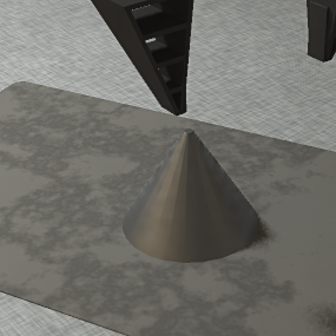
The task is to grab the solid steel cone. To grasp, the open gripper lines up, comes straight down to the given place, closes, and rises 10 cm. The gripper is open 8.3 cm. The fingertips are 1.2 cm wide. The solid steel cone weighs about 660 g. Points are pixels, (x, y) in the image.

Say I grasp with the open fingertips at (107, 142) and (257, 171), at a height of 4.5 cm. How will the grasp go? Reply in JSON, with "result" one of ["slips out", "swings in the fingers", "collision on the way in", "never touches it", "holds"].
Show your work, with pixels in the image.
Way in: clear.
The fingers overlap it by 1.1 cm from their tips.
They meet a corner or a slope.
That's too steep for friction to hold.
Answer: {"result": "slips out"}
